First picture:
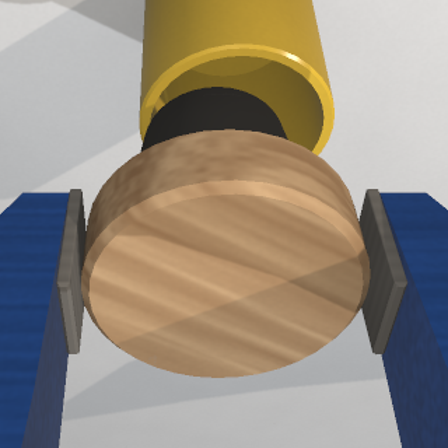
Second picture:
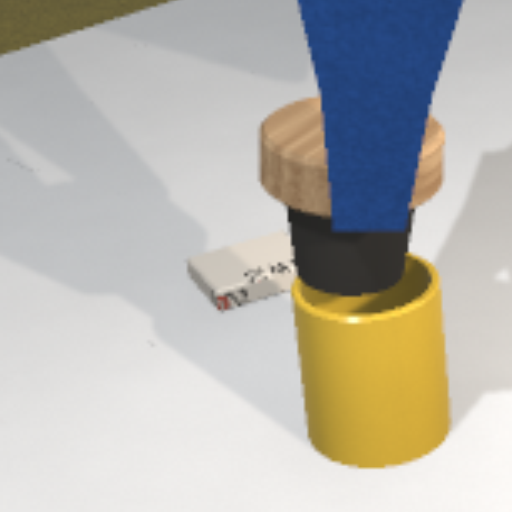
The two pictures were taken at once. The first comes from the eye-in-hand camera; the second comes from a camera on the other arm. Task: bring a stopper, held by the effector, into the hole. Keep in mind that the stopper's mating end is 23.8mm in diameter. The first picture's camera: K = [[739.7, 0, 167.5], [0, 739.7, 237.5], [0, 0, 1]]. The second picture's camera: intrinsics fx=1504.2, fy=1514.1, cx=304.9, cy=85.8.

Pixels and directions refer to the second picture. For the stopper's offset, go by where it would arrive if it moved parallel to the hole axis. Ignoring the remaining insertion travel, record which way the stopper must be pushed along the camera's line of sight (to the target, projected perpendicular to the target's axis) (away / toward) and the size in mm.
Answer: Toward, 3.1 mm

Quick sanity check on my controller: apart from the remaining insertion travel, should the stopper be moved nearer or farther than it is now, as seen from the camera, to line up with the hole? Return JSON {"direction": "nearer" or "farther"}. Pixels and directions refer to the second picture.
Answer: {"direction": "nearer"}

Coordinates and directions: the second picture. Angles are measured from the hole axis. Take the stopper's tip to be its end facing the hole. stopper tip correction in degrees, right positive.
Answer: 6

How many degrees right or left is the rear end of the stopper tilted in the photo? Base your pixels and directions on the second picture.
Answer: 6° right.

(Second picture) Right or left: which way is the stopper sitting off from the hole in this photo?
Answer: left
